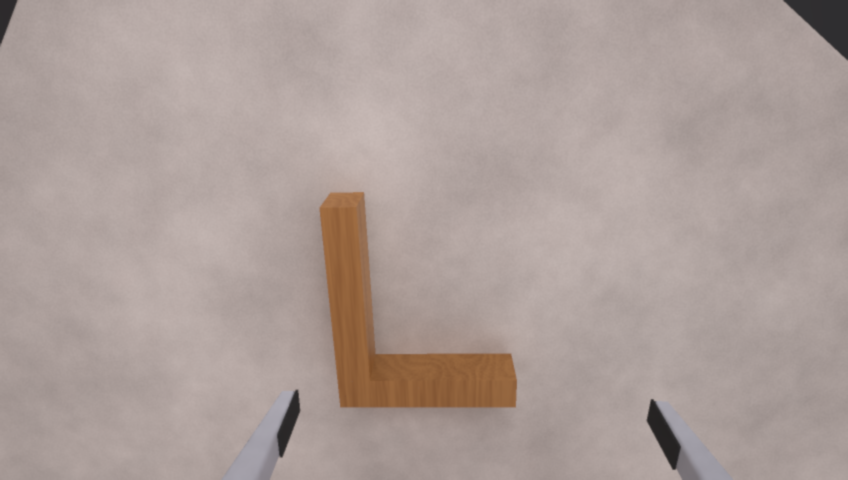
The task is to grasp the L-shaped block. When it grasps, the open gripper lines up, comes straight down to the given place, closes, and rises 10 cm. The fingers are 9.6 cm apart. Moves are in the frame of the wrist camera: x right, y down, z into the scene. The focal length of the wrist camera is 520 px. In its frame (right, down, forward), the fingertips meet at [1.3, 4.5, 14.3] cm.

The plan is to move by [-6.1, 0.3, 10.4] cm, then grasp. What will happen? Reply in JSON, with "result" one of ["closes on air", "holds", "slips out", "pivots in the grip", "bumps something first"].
{"result": "holds"}
